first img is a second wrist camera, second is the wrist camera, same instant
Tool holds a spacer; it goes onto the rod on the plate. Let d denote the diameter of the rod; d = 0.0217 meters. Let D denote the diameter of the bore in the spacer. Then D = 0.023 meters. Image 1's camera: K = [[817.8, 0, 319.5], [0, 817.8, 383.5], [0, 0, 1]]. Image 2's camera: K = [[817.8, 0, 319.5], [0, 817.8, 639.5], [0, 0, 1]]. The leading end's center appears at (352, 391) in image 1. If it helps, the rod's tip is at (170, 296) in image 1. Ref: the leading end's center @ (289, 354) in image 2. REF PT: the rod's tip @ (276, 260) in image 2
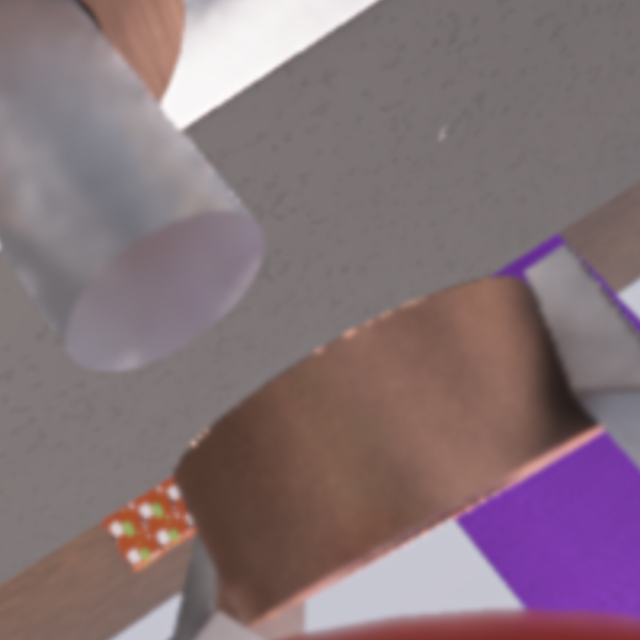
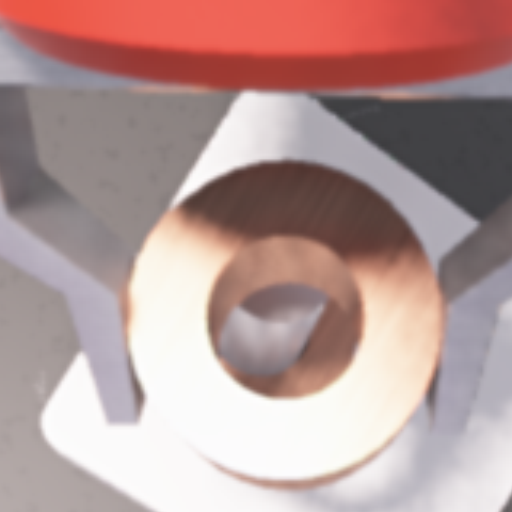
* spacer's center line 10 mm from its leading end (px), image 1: (397, 469)
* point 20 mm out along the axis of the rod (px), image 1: (291, 458)
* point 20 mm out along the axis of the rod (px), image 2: (292, 208)
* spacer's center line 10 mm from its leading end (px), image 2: (286, 335)
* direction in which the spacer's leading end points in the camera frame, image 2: [0.00, -0.06, 1.00]
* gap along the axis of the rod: 13 mm
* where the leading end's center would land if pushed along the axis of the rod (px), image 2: (279, 376)
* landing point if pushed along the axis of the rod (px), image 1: (284, 305)
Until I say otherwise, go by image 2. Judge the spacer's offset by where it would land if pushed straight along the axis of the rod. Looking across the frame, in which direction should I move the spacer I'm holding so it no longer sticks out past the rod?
To the left.
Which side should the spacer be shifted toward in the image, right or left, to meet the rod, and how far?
Left, 7 mm
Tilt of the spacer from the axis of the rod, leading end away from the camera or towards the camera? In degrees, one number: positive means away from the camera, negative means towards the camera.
3
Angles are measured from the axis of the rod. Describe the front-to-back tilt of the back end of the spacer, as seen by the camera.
Leaning toward the camera
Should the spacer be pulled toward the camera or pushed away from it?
pushed
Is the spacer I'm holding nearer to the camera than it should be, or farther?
It's nearer than it should be.
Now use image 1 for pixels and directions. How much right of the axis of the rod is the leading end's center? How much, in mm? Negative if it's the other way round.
9
